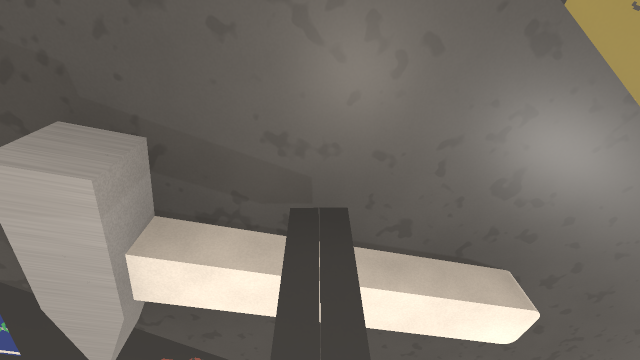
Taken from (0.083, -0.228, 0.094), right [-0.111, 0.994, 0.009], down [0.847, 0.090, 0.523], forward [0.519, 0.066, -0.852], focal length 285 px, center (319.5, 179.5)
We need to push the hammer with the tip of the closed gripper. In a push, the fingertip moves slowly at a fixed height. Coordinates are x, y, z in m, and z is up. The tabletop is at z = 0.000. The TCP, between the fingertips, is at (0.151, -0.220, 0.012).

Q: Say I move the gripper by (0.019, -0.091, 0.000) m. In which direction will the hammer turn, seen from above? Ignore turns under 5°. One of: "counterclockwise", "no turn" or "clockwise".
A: counterclockwise

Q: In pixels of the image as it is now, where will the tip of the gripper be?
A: (77, 240)

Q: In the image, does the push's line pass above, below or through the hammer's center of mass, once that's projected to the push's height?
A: Above it

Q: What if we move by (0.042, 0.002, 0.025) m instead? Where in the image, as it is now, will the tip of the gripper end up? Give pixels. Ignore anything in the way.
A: (311, 351)

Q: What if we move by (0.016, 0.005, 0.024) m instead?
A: (330, 306)

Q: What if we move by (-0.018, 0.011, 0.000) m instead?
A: (357, 181)

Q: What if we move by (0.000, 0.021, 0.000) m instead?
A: (374, 224)
